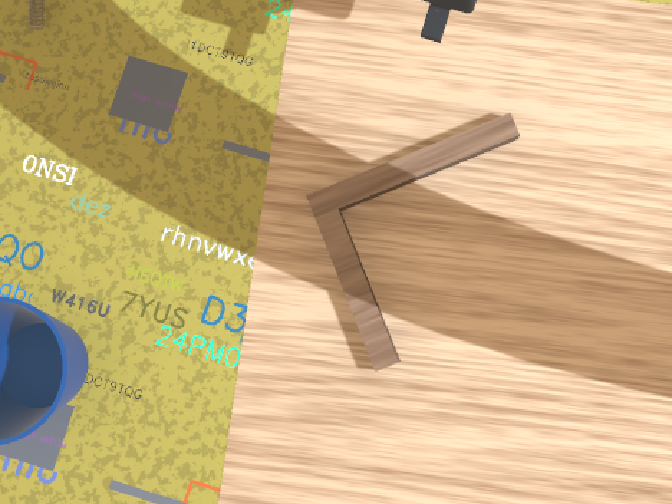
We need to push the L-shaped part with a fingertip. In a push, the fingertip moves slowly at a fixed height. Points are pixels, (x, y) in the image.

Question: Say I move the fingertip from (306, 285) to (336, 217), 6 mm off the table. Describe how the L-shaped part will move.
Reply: It slides, and turns clockwise by about 10° (seen from above).
